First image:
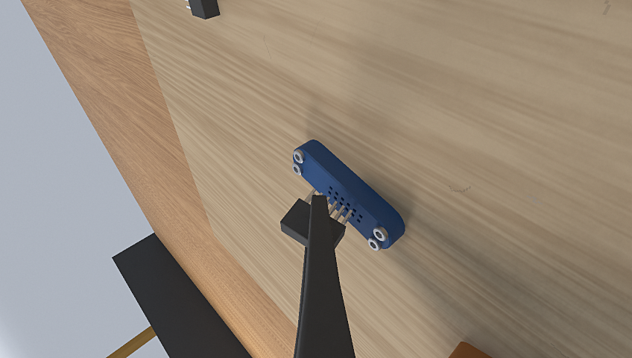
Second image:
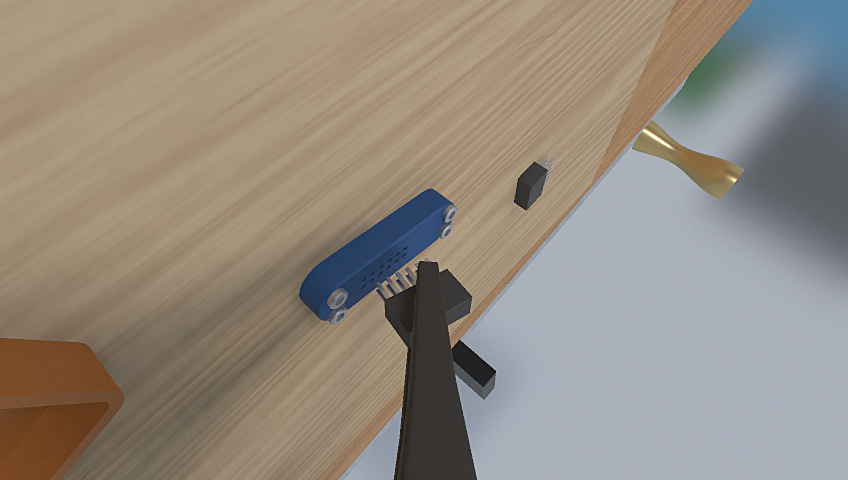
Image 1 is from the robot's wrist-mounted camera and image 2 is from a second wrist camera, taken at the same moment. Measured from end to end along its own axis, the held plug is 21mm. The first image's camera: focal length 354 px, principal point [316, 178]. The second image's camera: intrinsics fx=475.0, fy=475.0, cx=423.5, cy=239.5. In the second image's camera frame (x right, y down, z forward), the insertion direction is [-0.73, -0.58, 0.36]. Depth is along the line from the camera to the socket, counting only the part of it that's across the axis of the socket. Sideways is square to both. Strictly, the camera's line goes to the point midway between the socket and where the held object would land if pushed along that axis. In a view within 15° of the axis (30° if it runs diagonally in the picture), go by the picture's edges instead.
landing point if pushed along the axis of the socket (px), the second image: [391, 265]
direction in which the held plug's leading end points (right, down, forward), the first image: [0.55, -0.69, 0.46]
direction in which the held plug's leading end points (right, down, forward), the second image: [-0.55, -0.61, 0.56]
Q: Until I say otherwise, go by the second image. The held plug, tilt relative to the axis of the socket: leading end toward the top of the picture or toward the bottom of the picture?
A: up
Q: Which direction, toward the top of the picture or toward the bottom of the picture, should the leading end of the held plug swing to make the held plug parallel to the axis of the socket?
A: down
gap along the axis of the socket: 4.5 mm
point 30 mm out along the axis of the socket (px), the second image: [459, 331]
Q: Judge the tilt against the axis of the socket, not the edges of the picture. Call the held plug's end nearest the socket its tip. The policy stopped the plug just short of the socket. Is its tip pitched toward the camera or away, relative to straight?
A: Its tip is pitched away from the camera.
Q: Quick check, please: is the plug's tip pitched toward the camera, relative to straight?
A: No
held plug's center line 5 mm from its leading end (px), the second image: [410, 285]
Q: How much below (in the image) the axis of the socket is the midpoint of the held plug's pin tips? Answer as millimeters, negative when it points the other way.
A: -1.8
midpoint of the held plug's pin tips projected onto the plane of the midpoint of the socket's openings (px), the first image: [340, 196]
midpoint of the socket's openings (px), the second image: [385, 267]
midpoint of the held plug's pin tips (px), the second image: [402, 274]
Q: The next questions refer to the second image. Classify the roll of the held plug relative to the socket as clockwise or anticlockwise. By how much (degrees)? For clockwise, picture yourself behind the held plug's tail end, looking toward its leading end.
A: 1.8° anticlockwise
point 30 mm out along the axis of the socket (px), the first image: [289, 245]
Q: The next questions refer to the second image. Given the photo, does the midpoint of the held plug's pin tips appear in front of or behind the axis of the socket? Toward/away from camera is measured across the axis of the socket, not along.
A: behind
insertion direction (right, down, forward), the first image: [0.73, -0.49, 0.48]
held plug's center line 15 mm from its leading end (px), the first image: [311, 229]
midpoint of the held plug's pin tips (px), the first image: [332, 202]
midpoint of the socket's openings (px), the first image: [344, 204]
